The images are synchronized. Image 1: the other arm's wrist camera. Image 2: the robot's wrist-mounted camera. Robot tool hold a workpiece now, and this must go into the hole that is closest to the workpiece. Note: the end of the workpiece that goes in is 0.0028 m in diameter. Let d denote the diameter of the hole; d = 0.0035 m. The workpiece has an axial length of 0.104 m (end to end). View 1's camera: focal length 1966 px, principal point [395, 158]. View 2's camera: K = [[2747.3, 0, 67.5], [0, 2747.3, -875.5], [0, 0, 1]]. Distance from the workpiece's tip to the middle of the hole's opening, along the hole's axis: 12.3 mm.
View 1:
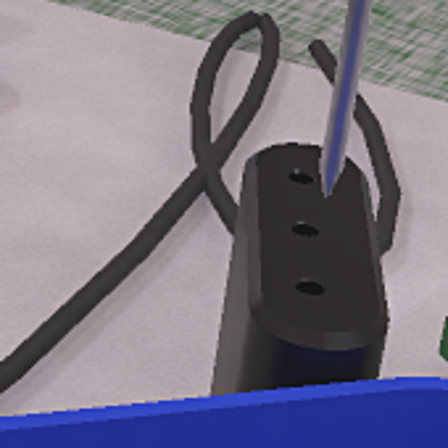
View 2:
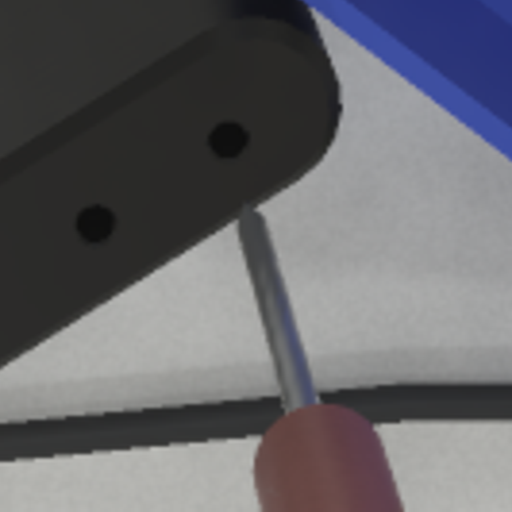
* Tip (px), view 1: [325, 197]
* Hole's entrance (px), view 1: [310, 286]
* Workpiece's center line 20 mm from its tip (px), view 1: [353, 45]
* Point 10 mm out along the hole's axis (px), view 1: [322, 214]
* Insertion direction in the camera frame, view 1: [-0.17, 0.89, 0.43]
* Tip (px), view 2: [246, 204]
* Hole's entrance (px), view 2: [228, 142]
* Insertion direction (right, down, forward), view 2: [-0.07, -0.08, 0.99]
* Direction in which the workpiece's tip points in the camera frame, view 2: [-0.07, -0.08, 0.99]
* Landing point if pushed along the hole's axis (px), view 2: [228, 142]
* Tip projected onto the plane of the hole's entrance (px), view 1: [310, 286]
